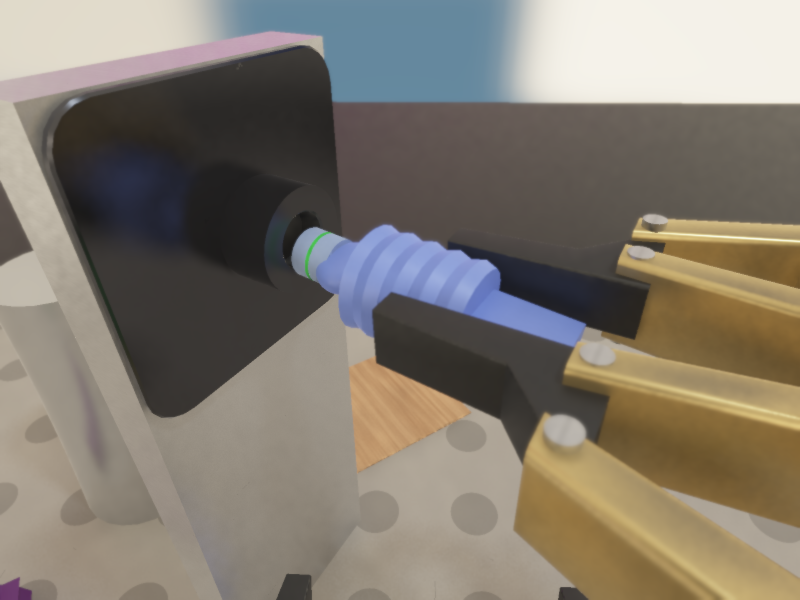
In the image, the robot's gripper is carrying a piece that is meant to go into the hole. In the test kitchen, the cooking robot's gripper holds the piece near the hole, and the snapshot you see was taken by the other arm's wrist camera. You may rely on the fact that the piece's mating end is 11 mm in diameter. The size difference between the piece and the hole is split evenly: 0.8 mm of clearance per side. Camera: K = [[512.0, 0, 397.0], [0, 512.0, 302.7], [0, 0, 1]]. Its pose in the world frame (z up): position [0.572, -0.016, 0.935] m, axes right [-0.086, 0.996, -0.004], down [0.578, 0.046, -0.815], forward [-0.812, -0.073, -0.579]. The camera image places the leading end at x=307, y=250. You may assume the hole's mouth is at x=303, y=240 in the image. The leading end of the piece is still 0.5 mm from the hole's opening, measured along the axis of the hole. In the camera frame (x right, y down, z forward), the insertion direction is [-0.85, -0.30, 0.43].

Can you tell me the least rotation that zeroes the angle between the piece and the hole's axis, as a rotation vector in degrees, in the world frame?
[3, -2, 1]
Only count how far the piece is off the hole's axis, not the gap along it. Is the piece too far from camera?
Yes
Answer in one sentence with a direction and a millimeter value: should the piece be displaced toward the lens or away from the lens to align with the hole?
It should be displaced 1.7 mm toward the lens.
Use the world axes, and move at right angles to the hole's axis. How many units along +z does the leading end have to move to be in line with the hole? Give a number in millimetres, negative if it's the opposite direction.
2.5
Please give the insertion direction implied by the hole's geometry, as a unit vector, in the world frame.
[-0.45, -0.89, 0.00]
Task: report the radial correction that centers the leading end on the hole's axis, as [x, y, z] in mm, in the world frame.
[0.3, -0.1, 2.5]
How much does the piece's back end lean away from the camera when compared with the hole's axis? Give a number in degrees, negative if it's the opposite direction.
1.6
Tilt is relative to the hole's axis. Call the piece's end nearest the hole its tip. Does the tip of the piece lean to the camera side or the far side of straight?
It leans to the camera side, by 1.6°.
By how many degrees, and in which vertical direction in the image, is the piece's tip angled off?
3.6° up
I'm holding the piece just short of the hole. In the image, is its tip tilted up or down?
Up
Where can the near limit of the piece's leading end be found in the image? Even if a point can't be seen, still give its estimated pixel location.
x=293, y=246
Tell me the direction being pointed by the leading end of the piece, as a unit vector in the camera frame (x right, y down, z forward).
[-0.84, -0.36, 0.40]
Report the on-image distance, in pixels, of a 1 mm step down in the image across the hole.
4.6
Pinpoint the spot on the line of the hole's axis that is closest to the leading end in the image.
x=305, y=241
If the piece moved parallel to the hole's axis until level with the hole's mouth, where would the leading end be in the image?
x=306, y=250
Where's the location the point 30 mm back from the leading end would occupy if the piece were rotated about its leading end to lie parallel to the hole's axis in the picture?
x=427, y=290
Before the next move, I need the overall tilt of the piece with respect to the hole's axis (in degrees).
3.9°
